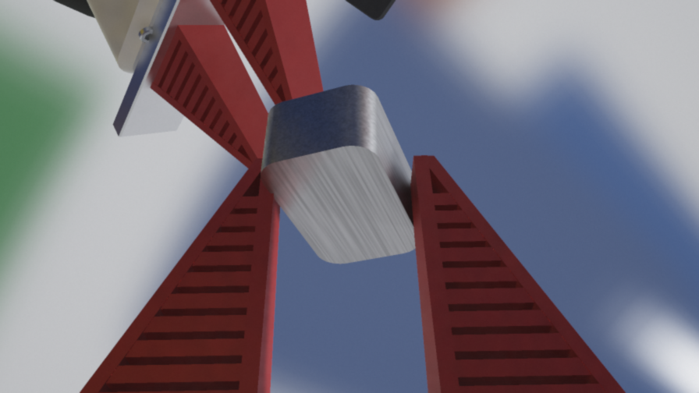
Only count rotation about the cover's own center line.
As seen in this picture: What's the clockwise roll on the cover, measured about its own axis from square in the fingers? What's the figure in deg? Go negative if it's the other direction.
-19.8
